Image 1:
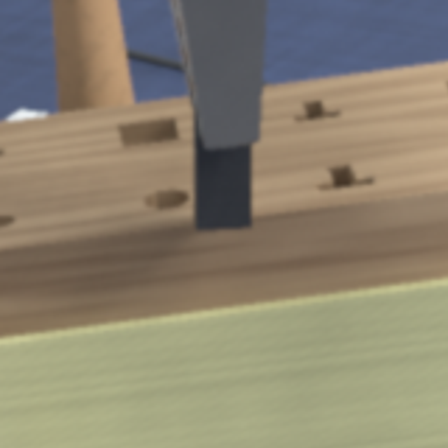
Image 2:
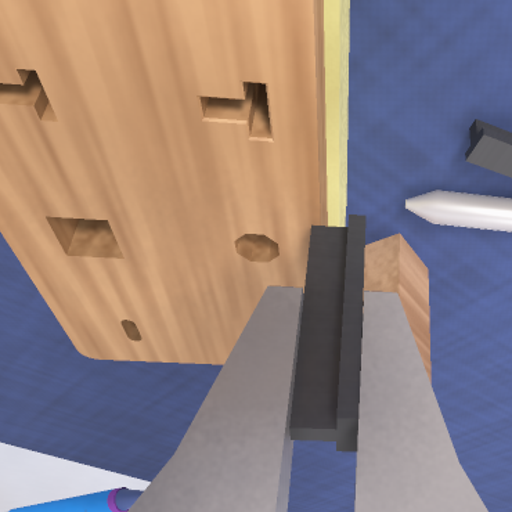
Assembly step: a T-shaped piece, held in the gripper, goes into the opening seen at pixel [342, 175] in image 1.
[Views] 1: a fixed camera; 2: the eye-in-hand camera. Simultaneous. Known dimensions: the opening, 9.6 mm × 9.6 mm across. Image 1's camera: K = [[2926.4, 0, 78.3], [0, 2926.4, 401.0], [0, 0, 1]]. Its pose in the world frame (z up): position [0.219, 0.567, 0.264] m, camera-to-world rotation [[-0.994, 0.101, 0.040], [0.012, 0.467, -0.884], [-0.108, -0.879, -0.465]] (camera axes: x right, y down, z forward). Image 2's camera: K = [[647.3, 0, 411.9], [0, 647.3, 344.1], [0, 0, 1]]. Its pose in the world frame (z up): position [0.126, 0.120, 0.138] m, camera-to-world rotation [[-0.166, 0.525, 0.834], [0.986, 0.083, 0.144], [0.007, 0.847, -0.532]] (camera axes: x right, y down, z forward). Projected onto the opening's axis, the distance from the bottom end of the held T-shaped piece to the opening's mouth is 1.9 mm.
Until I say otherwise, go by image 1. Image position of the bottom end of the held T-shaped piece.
(220, 218)
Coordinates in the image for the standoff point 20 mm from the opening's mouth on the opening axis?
(334, 67)
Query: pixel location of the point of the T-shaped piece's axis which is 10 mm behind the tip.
(220, 163)
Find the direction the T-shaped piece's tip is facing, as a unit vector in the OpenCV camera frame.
[0.02, 0.88, 0.47]
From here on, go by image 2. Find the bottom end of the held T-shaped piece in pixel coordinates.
(338, 233)
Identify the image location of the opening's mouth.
(235, 111)
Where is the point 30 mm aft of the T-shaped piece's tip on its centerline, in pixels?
(328, 375)
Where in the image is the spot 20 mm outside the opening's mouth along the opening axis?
(213, 213)
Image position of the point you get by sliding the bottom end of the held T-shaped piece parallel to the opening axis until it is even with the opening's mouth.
(339, 225)
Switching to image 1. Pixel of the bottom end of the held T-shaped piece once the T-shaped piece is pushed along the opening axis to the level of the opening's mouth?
(221, 228)
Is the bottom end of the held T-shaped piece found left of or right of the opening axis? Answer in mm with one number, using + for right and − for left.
-21.1
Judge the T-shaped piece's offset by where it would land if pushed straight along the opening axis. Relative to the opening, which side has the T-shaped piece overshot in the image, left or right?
Left
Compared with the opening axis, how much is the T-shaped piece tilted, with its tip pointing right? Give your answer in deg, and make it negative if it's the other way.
-5
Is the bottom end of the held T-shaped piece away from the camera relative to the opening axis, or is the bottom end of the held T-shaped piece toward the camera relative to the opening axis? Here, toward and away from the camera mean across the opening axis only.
Toward
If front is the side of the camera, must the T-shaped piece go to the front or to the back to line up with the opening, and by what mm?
To the back, 17.4 mm.
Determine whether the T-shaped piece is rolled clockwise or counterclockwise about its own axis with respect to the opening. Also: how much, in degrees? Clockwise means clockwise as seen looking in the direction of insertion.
0°
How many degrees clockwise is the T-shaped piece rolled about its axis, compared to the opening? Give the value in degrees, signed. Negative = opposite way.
0
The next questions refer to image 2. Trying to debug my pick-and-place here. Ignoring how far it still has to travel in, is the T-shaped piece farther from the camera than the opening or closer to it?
Farther
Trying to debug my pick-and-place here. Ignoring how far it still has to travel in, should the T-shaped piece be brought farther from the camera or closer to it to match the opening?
Closer
